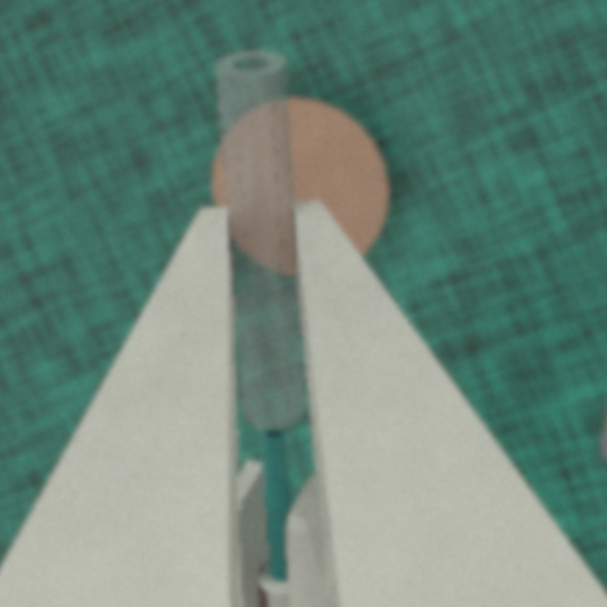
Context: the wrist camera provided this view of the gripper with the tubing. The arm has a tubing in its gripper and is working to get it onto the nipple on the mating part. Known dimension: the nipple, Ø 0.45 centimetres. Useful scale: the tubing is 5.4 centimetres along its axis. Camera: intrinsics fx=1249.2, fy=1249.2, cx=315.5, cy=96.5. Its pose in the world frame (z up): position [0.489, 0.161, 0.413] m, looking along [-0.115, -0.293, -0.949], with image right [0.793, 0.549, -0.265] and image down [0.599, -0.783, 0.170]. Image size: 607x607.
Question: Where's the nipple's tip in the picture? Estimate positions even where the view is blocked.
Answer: (273,432)
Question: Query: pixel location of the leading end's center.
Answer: (274,411)
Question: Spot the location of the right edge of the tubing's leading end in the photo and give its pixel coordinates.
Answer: (304,409)
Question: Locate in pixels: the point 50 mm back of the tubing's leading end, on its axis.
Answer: (252,92)
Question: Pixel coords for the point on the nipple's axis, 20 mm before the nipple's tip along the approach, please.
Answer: (266,321)
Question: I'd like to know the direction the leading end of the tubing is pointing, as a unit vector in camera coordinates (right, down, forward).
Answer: [0.04, 0.92, 0.39]
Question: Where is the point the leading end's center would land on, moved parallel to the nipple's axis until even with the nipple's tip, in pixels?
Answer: (277,457)
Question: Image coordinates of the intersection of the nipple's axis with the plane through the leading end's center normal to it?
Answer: (270,388)
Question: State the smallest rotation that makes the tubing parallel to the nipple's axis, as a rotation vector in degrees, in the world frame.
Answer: [0, 0, 0]
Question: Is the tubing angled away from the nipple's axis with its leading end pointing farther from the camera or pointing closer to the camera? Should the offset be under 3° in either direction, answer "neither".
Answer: neither
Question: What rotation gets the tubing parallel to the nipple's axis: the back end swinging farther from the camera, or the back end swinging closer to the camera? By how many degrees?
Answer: Closer, 1°
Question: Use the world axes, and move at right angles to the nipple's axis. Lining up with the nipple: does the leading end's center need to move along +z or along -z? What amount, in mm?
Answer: -z, 5.1 mm
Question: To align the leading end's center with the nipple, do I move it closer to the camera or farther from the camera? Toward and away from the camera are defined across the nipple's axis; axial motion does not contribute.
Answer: Farther
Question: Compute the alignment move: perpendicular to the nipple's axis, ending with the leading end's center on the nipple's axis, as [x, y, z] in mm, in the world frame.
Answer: [-2.5, -0.2, -5.1]
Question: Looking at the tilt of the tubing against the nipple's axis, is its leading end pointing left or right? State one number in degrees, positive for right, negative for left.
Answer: 0
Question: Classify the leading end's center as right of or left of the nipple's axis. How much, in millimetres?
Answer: Right, 0.3 mm
